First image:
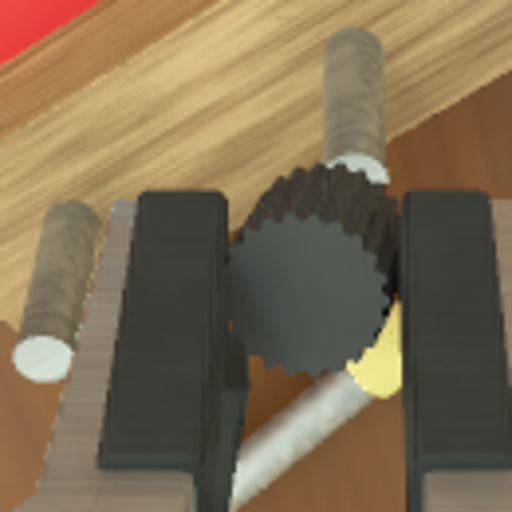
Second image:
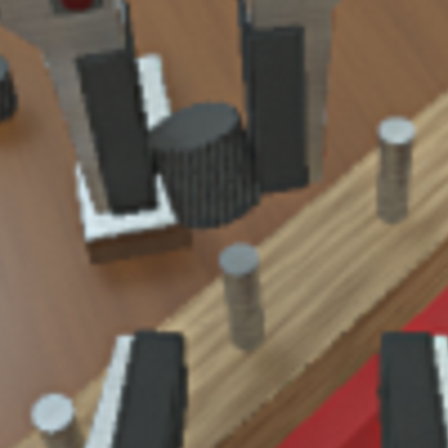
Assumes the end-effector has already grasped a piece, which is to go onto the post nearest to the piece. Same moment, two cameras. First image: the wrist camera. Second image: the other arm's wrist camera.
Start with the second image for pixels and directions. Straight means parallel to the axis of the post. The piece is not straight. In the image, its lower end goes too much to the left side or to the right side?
right
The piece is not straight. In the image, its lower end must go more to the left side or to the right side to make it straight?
left
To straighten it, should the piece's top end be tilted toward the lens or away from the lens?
Toward the lens, 18 degrees.
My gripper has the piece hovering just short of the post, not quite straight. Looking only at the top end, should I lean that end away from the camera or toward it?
Toward the camera.
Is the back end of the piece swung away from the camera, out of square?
Yes
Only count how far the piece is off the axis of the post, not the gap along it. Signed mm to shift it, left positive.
-2.5 mm
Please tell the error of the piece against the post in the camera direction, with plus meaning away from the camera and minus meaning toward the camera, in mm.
+2.5 mm
